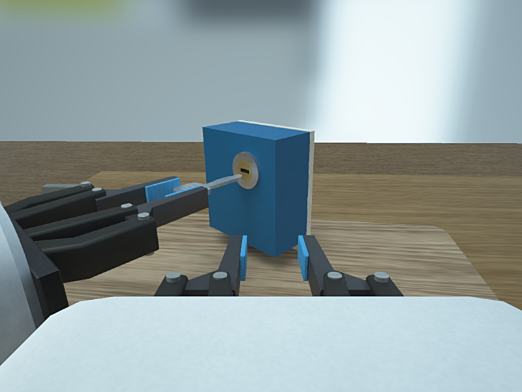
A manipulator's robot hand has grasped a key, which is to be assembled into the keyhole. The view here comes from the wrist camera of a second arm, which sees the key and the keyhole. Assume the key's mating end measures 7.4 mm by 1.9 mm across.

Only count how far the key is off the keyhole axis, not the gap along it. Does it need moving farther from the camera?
No.

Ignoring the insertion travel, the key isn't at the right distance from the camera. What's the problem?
It's too far from the camera.

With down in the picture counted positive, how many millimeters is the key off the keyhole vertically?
2.4 mm

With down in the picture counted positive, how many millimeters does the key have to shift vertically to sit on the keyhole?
-2.4 mm

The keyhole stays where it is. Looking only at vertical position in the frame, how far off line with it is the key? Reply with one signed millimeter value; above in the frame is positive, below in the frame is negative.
-2.4 mm
